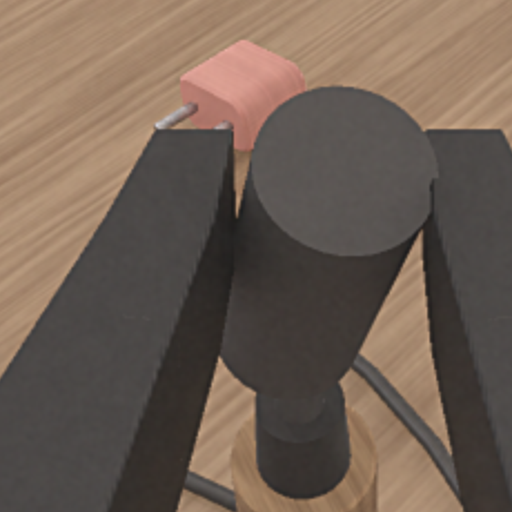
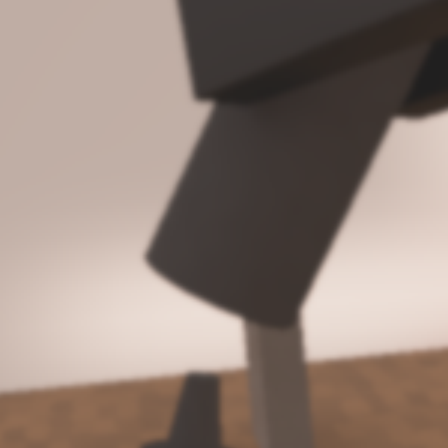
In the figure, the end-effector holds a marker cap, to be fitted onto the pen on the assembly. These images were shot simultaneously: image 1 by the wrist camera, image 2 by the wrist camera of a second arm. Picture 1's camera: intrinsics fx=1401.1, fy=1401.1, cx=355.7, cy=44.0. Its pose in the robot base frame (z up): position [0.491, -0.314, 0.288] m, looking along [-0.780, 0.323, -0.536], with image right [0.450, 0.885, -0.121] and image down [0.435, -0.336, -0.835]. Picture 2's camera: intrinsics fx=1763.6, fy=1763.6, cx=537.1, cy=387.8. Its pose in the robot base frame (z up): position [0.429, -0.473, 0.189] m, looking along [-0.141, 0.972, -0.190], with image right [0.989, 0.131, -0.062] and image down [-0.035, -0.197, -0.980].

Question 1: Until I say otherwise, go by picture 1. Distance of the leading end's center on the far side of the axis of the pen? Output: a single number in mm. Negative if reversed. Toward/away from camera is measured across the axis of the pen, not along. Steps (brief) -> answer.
Picture 1: leading end at (287, 327), pen at (296, 362)
Picture 2: leading end at (219, 291), pen at (203, 375)
Let g be the gap along the axis, d the offset away from picture 1's camera, and s the offset to the right in picture 1
s ≈ -0.8 mm
In picture 1 it looks 4.5 mm out along the axis: 0.54 g + 0.84 d = 4.5
In picture 2 it looks 9.8 mm out along the axis: 0.97 g + 0.15 d + 0.19 s = 9.8
Solving: g = 10.5 mm, d = -1.4 mm
Answer: -1.4

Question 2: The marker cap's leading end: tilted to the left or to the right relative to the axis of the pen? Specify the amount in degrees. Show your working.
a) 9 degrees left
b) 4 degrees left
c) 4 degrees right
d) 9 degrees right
Leading end at (287, 327)
30 mm back along its center line: (323, 230)
If it were straight, that would be at (274, 175)
The difference has a component of 43.3 px to the right
At about 9.02 px/mm, that's 43.3 / 9.02 = 4.8 mm
Its rear end leans asin(4.8 / 30) = 9° that way, so its leading end points to the left
Answer: a

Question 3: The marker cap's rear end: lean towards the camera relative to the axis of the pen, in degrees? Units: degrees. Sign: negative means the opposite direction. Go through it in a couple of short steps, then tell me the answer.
Leading end at (287, 327)
30 mm back along its center line: (323, 230)
If it were straight, that would be at (274, 175)
The difference has a component of 51.2 px nearer to the camera
At about 7.05 px/mm, that's 51.2 / 7.05 = 7.3 mm
Its rear end leans asin(7.3 / 30) = 14° that way, so its leading end points further from the camera
Answer: 14
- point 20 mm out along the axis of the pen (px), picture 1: (289, 273)
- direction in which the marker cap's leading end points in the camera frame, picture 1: [-0.17, 0.52, 0.83]
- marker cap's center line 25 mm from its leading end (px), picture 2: (311, 97)
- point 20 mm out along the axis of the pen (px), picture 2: (225, 208)
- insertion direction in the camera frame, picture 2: [-0.17, 0.96, 0.22]
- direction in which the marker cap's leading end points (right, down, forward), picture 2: [-0.45, 0.88, 0.18]
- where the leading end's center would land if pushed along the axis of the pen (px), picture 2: (207, 378)
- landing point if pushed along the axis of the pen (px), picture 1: (291, 371)
